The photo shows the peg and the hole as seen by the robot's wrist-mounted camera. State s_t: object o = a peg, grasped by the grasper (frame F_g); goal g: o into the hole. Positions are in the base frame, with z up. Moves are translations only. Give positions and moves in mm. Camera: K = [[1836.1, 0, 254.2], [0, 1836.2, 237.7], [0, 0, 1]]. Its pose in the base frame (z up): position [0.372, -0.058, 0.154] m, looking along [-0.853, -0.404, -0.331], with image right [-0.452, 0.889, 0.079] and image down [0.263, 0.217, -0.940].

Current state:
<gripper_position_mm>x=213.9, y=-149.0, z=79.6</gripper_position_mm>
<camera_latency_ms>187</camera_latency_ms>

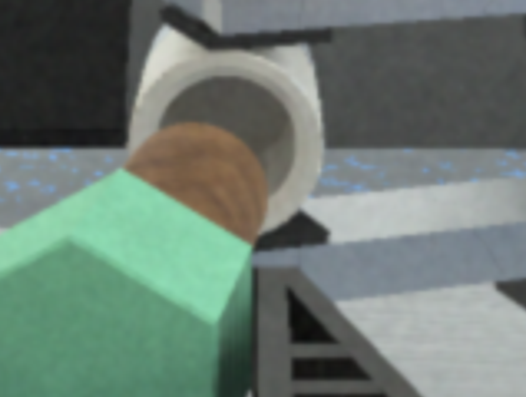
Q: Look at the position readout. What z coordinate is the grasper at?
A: 79.6
